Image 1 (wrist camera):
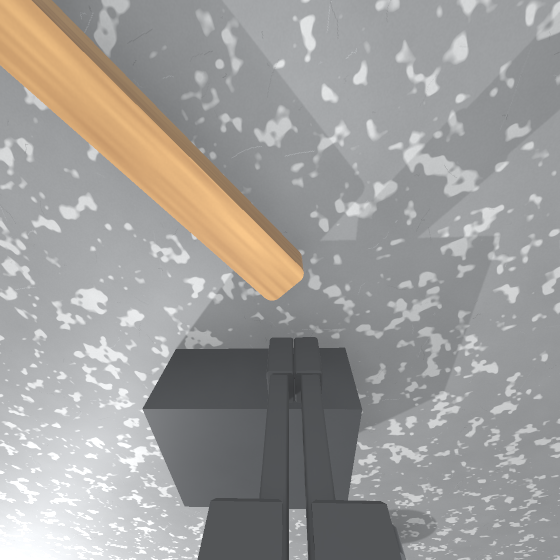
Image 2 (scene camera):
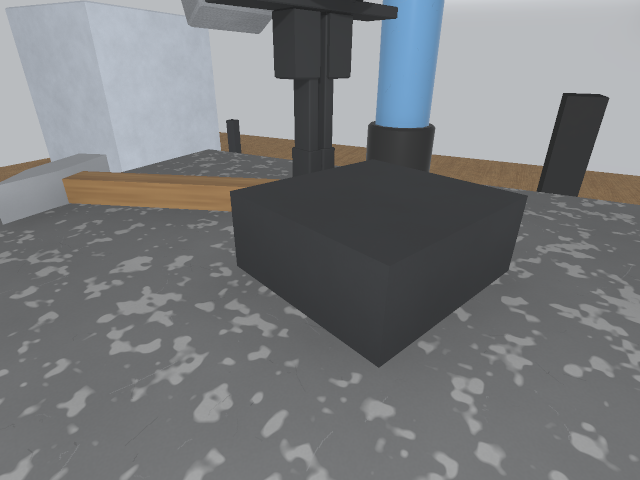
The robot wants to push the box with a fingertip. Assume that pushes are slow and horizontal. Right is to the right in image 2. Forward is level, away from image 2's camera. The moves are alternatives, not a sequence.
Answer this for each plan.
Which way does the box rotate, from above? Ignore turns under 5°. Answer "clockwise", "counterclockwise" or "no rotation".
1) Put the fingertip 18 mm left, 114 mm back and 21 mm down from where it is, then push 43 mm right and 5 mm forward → counterclockwise
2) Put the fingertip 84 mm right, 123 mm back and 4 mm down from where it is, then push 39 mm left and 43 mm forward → no rotation
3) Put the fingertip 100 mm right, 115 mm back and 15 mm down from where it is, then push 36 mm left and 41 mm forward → counterclockwise
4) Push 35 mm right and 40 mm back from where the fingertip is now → clockwise
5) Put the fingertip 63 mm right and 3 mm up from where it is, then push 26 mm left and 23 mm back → counterclockwise
